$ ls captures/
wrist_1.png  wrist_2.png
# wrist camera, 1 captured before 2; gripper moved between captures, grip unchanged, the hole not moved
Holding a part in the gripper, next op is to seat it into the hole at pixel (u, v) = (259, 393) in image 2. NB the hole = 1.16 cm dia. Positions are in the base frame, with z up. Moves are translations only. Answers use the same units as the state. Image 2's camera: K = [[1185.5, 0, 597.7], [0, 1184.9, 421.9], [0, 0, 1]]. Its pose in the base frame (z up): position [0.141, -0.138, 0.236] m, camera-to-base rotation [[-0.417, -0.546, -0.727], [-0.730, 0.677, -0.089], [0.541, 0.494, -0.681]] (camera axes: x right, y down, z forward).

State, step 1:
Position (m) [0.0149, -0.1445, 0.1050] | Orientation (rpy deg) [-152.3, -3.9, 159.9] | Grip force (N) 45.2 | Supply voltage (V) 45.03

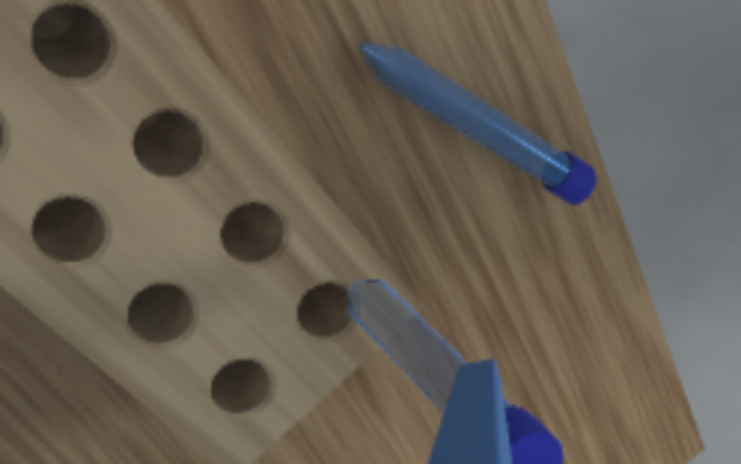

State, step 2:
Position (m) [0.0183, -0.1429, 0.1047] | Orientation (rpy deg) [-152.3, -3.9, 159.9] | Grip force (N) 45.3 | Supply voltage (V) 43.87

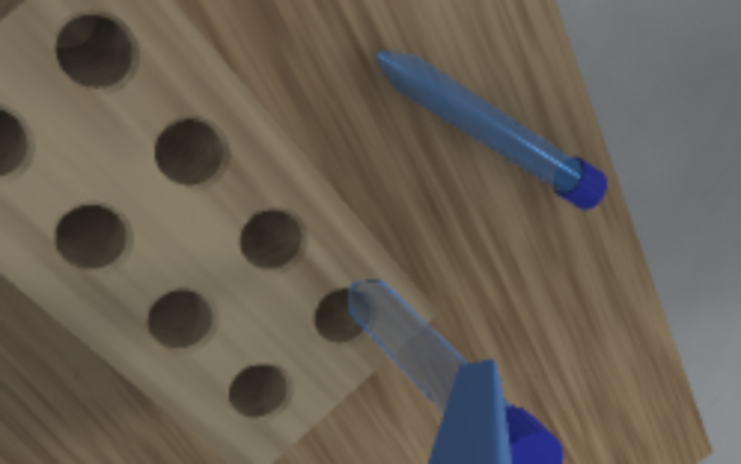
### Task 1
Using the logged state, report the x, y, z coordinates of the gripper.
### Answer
[0.0183, -0.1429, 0.1047]
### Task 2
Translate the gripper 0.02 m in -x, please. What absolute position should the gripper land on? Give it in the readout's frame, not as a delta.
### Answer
[-0.0017, -0.1429, 0.1047]
